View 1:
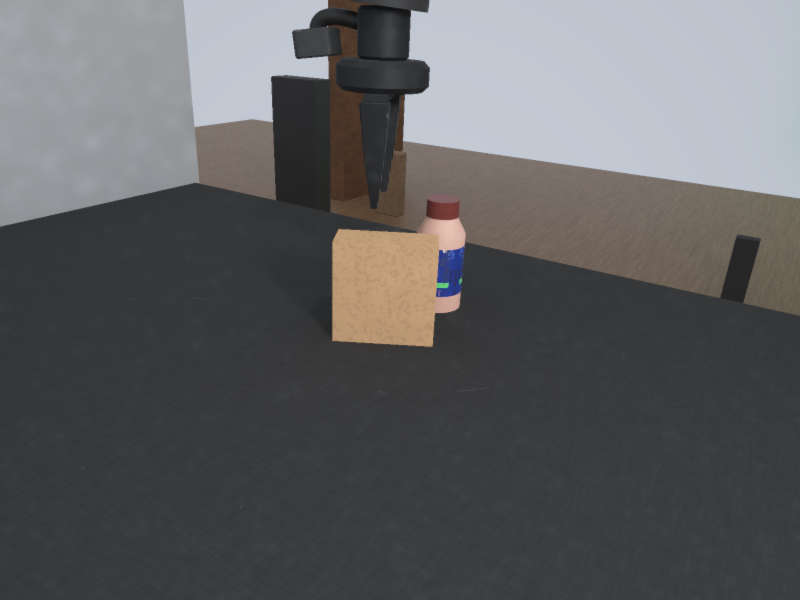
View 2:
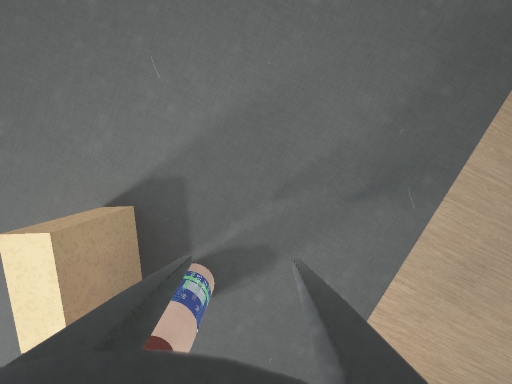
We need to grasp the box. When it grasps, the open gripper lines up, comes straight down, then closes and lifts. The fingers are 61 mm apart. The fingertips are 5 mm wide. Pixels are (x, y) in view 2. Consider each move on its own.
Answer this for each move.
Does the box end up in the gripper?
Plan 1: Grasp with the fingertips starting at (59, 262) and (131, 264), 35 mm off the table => Yes.
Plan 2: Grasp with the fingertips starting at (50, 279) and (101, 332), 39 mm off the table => No.
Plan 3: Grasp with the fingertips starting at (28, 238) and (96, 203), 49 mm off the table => No.
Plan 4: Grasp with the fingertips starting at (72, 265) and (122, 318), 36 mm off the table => No.
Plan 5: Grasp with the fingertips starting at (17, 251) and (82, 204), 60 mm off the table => No.
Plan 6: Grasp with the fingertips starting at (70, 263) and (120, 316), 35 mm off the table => No.
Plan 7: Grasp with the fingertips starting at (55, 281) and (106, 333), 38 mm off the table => No.
